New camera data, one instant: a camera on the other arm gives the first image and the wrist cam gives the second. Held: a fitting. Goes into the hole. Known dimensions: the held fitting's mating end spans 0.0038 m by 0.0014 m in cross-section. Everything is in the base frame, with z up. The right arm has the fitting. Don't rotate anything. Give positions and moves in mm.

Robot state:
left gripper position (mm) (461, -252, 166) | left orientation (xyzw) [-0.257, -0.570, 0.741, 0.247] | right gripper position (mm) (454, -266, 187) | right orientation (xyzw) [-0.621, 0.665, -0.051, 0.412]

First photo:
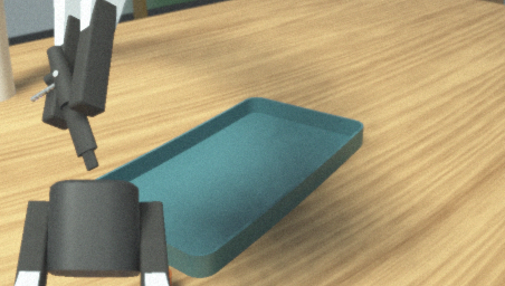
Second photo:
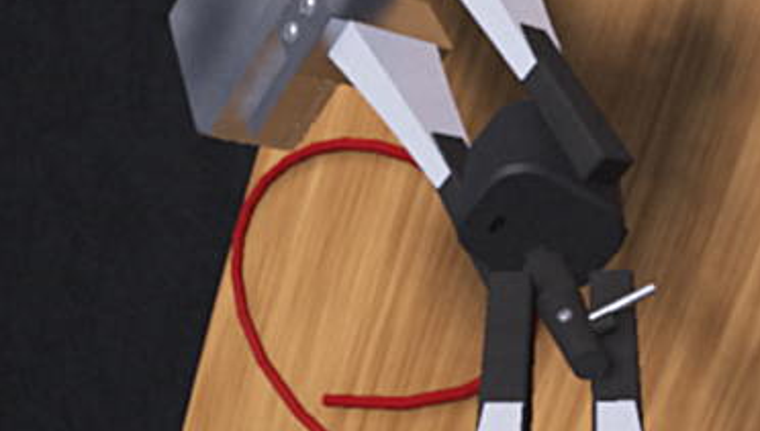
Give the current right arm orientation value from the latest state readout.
[-0.621, 0.665, -0.051, 0.412]
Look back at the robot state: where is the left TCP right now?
(461, -252, 166)
